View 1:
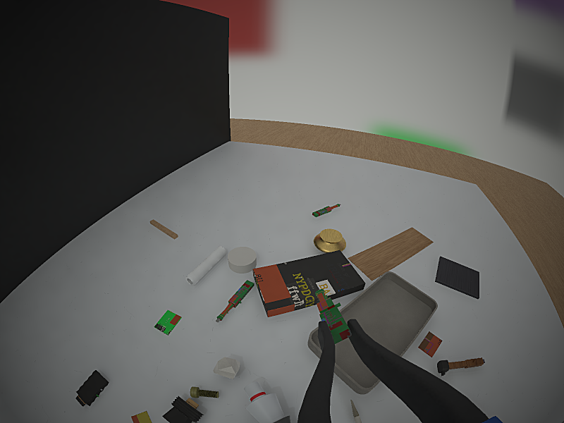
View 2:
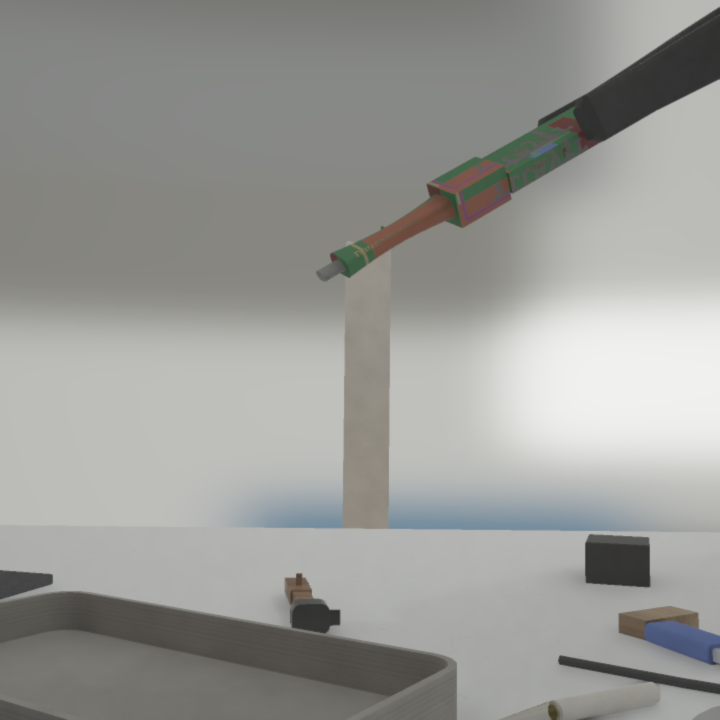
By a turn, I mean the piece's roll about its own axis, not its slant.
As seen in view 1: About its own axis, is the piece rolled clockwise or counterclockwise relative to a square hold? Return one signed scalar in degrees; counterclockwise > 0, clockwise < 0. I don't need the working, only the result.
27

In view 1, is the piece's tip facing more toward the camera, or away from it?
Away
